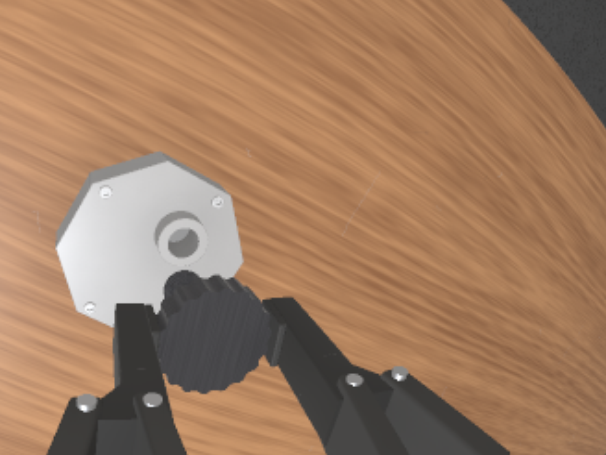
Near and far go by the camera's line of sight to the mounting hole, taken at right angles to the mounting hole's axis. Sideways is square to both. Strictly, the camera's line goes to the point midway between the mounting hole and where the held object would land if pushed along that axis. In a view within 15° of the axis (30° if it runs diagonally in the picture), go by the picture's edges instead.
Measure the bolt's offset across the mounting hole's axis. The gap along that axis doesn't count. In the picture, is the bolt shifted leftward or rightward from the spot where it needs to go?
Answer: It's shifted leftward.

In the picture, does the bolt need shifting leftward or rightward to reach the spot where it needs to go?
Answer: It needs shifting rightward.

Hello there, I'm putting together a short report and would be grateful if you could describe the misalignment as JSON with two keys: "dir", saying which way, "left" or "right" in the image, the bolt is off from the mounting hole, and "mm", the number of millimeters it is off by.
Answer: {"dir": "left", "mm": 9.3}

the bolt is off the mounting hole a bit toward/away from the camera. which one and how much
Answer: toward, 18.2 mm

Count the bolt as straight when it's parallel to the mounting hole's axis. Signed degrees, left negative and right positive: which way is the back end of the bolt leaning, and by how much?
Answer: +4°

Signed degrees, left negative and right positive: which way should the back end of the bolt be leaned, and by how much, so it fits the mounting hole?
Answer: -4°
